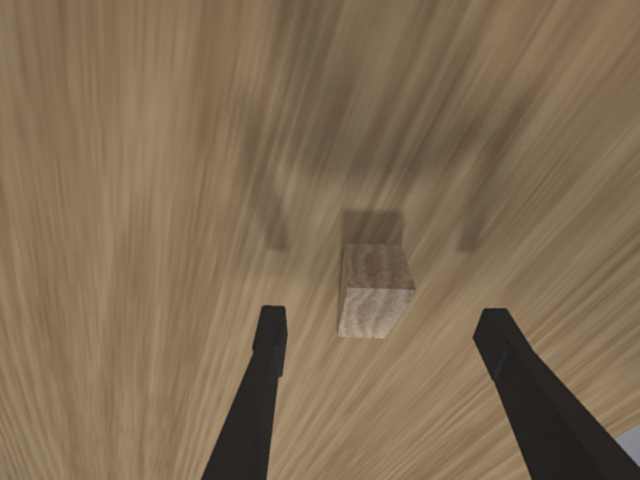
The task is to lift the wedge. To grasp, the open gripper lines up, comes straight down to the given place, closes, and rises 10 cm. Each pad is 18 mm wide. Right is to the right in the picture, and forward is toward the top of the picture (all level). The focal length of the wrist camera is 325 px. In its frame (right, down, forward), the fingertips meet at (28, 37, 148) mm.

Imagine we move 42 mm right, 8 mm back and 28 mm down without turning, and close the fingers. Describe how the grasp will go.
A finger hits the wedge on the way in.

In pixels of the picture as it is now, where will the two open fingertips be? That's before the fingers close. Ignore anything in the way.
(370, 292) and (531, 294)

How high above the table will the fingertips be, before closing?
10 mm
